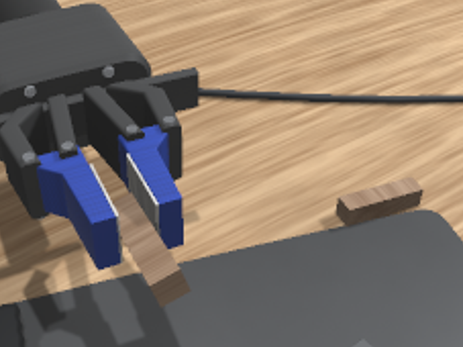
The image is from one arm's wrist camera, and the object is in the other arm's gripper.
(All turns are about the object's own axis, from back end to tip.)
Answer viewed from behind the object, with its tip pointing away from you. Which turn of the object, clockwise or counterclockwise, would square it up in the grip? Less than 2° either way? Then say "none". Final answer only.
Counterclockwise
